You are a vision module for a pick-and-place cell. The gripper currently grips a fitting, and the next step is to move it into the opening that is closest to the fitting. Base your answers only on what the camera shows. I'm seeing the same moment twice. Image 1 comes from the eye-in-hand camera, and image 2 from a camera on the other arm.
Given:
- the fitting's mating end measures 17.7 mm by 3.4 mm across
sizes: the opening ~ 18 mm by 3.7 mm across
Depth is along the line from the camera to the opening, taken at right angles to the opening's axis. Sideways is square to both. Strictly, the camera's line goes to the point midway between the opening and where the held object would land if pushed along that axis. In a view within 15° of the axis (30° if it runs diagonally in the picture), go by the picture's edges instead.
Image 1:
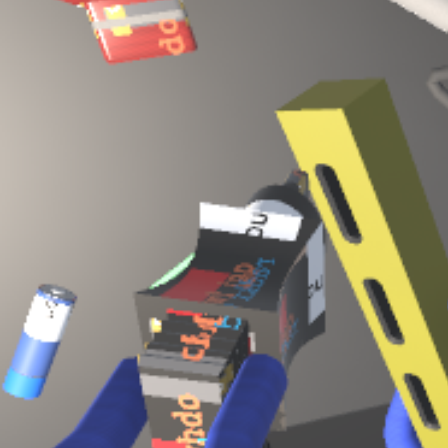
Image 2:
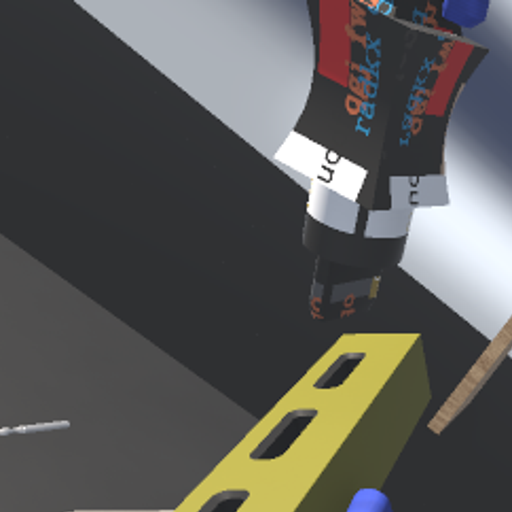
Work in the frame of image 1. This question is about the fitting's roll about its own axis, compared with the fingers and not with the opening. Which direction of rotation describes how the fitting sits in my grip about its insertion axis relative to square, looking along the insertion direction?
Clockwise
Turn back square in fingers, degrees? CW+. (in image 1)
-10.4°
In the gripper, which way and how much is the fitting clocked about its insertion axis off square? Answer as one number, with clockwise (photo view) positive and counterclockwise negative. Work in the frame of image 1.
10.4°
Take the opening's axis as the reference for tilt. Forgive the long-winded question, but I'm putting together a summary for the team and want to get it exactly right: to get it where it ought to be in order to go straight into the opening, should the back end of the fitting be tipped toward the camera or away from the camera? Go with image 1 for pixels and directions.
Away
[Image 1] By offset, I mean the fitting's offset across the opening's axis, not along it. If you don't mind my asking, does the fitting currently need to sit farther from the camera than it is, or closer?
farther
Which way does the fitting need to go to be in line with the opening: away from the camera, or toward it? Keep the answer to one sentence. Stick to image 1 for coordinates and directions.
It needs to go away from the camera.
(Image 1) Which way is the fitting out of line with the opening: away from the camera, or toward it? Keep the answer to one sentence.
It is out of line toward the camera.
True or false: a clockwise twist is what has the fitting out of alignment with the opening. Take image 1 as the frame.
True
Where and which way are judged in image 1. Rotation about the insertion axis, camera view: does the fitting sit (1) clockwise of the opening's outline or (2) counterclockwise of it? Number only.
1
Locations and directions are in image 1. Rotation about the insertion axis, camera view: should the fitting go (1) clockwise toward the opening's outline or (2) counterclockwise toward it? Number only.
2
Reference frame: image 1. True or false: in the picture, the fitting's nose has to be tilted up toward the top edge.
False
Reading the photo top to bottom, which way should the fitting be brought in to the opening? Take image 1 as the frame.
Toward the bottom
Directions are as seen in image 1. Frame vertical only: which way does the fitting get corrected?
Toward the bottom
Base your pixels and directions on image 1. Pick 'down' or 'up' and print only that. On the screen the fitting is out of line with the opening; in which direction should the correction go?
down
